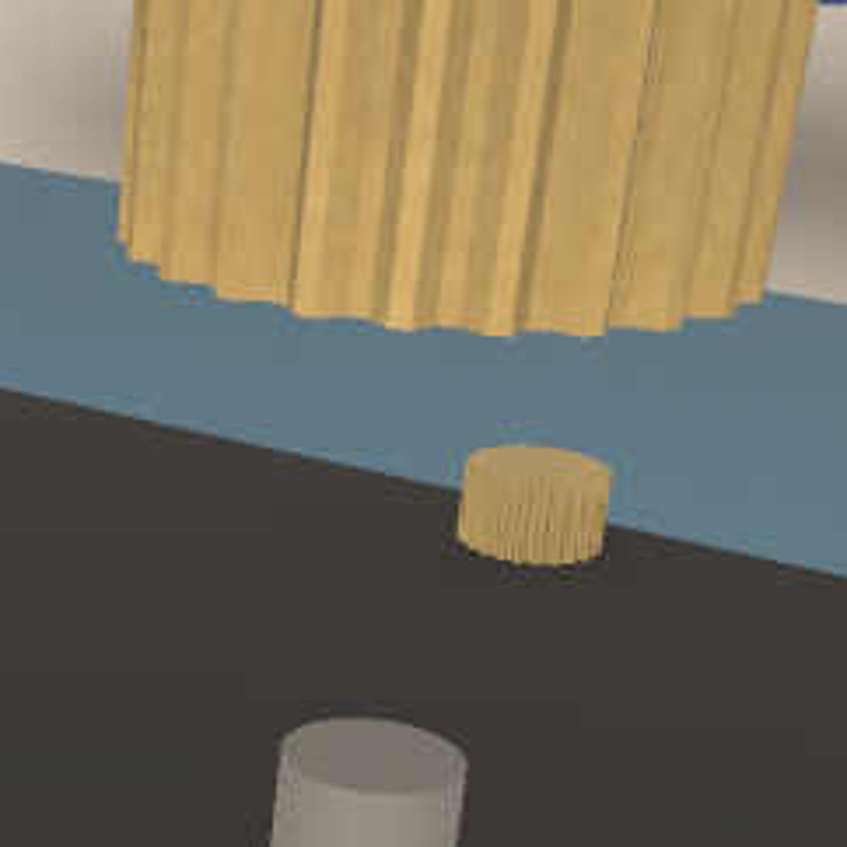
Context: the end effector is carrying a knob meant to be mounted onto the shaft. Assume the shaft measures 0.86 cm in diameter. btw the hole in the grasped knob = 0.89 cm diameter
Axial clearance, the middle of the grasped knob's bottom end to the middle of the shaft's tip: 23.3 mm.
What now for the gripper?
It's lined up and straight, so slide it straight on.
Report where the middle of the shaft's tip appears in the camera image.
(373, 755)
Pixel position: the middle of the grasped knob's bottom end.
(435, 254)
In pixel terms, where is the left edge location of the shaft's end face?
(281, 744)
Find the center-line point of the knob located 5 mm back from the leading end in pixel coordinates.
(451, 132)
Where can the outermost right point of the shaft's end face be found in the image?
(466, 766)
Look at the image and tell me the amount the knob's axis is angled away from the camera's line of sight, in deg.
78
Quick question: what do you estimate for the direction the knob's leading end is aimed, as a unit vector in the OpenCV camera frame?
[-0.04, 0.89, 0.45]
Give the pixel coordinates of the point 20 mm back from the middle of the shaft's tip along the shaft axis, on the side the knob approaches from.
(426, 330)
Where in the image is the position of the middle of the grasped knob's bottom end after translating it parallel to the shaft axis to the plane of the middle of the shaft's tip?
(373, 755)
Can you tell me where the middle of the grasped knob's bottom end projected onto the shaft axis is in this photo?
(435, 254)
